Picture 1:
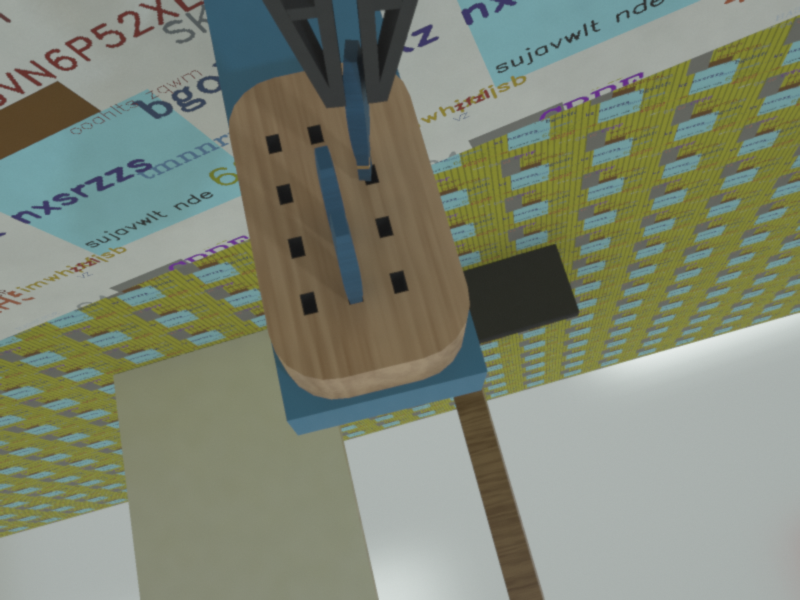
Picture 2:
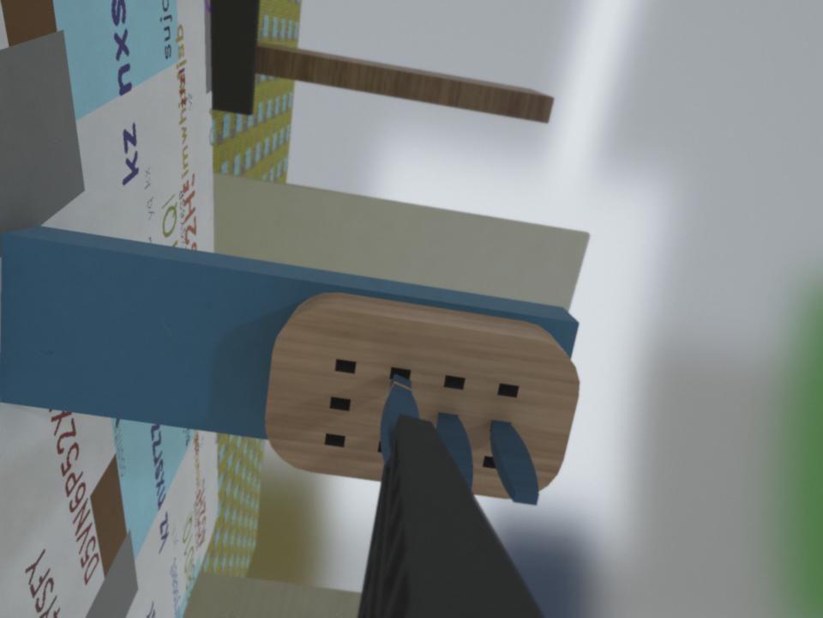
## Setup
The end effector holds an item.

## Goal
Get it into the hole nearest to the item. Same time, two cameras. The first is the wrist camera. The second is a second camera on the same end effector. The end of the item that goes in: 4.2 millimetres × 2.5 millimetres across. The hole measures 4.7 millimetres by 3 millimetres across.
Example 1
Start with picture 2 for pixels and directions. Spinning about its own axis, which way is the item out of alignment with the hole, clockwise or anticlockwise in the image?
It's out clockwise.
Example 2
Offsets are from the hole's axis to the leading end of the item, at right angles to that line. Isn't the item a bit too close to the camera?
No
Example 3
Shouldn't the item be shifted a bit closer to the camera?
Yes
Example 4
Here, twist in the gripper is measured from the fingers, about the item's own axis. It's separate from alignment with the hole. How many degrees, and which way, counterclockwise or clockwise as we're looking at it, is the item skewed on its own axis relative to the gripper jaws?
10 degrees clockwise
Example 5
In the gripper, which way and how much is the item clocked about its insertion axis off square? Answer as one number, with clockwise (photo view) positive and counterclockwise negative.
10°
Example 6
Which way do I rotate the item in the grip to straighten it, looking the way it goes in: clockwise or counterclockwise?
counterclockwise
